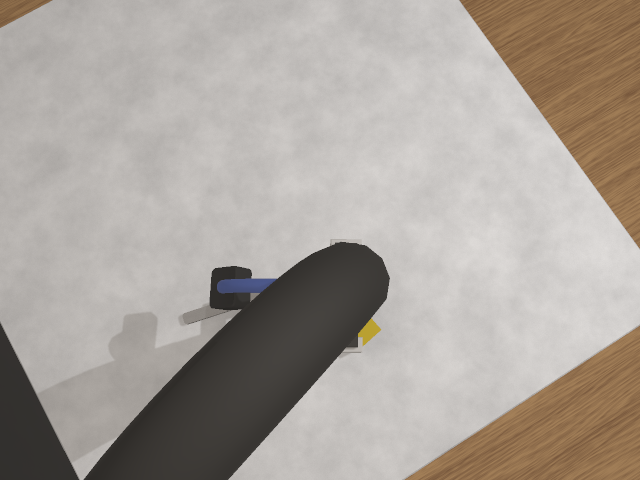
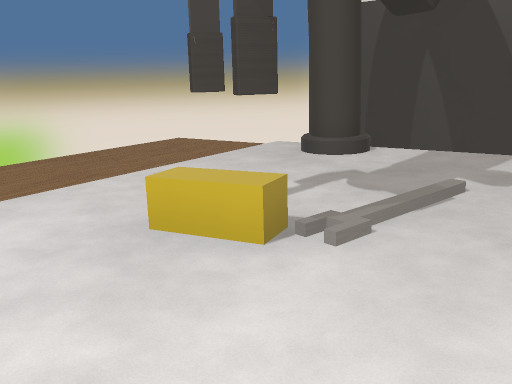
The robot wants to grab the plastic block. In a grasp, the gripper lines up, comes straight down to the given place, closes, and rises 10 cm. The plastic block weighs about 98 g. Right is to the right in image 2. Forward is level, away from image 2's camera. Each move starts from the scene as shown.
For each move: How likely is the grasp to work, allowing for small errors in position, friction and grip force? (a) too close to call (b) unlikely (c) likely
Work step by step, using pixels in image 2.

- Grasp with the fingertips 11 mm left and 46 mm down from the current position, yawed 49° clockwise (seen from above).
Open fingertips: (178, 179) and (242, 158)
Their height above the table: 41 mm
Way in: clear.
Between the pads: nothing. They close 5 mm short of it.
Answer: b

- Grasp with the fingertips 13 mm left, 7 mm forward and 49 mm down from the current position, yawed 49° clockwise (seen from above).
Open fingertips: (178, 182) and (240, 160)
Their height above the table: 38 mm
Way in: clear.
Between the pads: nothing. They close 2 mm short of it.
Answer: b

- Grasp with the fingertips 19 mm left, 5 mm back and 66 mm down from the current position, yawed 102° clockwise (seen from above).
Open fingertips: (140, 205) and (262, 196)
Their height above the table: 21 mm
Way in: a finger hits the plastic block at (266, 178).
Answer: b

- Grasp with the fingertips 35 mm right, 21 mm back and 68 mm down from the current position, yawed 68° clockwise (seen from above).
Open fingertips: (243, 223) and (329, 197)
Their height above the table: 18 mm
Way in: clear.
The fingers overlap it by 17 mm from their tips.
They meet a corner or a slope.
That's too steep for friction to hold.
Answer: b

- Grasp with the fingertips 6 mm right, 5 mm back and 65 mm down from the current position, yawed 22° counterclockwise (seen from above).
Open fingertips: (204, 189) and (288, 209)
Their height above the table: 21 mm
Way in: a finger hits the plastic block at (199, 168).
Answer: b

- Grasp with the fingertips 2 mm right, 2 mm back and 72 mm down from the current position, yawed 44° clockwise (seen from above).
Open fingertips: (209, 225) and (258, 194)
Their height above the table: 14 mm
Way in: clear.
The fingers overlap it by 21 mm from their tips.
Width at the pads: 37 mm
Once gripped, the pads press on it head-on.
Weight: about 98 g
Center of mass: (217, 202), 13 mm horizontally from the middle of where it's gripped
The pads can hold that.
Answer: c

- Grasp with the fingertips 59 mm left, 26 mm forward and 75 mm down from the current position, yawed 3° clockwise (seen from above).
Open fingertips: (143, 193) and (158, 219)
Their height above the table: 11 mm
Way in: clear.
The fingers overlap it by 24 mm from their tips.
They meet a corner or a slope.
That's too steep for friction to hold.
Answer: b
